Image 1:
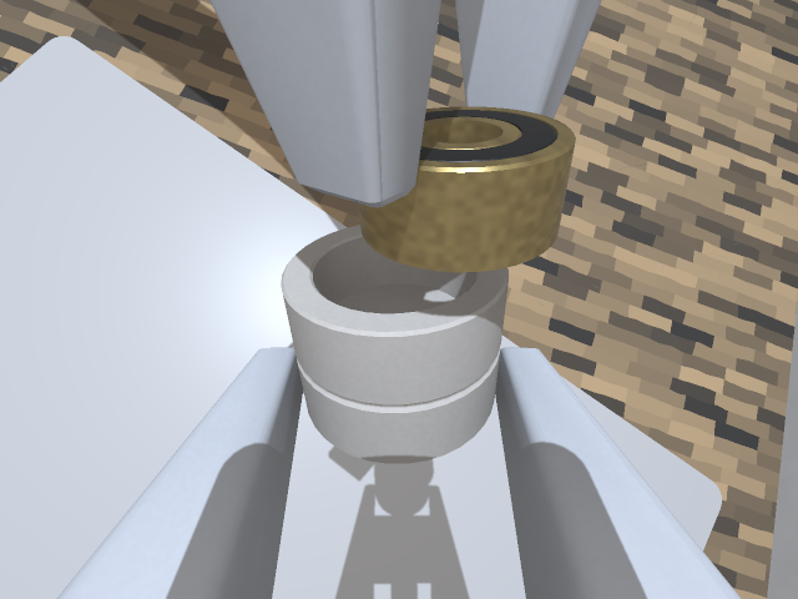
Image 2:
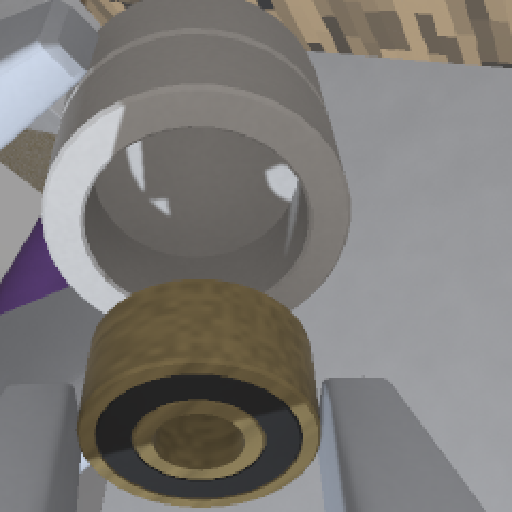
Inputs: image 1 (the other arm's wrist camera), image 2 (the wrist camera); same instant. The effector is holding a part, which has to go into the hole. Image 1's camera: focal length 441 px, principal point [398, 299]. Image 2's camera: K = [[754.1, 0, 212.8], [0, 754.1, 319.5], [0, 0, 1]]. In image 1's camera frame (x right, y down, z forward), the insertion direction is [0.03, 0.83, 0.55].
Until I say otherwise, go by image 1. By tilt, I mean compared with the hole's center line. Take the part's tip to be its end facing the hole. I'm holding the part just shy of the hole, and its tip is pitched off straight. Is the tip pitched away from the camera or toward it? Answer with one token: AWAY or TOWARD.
AWAY
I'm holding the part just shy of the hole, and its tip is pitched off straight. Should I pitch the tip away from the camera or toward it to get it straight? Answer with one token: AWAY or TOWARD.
TOWARD
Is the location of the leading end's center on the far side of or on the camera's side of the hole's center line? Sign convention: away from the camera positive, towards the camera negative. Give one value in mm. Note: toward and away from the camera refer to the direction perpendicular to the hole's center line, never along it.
-6
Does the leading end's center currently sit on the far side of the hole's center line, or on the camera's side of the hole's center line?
Camera's side
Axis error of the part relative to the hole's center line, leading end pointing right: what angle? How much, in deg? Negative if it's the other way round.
0
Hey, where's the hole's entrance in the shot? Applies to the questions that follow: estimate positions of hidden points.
[394, 264]
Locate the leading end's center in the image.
[457, 220]
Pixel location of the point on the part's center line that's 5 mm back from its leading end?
[458, 178]
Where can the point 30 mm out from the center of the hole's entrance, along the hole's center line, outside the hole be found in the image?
[382, 2]
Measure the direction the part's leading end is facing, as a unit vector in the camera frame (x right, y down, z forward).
[0.04, 0.81, 0.58]
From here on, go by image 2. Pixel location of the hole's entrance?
[197, 230]
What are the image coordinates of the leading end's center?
[200, 362]
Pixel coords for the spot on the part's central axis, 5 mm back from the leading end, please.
[199, 400]
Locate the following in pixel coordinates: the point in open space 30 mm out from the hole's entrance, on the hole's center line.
[201, 482]
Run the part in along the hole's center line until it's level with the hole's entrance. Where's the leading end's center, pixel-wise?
[199, 303]
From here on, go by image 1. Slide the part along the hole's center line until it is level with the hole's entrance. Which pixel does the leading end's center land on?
[454, 286]
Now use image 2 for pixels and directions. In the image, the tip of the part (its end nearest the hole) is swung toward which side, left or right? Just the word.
right
